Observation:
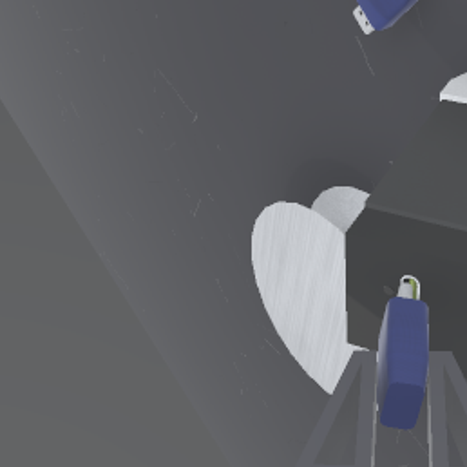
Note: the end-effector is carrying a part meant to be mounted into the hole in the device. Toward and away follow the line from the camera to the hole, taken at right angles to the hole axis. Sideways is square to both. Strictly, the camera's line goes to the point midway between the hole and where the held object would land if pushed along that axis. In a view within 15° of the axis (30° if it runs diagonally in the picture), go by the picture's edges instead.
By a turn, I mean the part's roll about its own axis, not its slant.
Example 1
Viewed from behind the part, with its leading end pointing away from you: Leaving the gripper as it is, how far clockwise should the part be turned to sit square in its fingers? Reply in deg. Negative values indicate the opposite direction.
-11.0
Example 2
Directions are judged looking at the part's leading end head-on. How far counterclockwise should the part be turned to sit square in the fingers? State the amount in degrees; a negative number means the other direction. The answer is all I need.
-11.0
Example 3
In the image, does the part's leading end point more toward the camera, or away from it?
away
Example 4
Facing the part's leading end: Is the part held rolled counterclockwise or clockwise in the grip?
counterclockwise
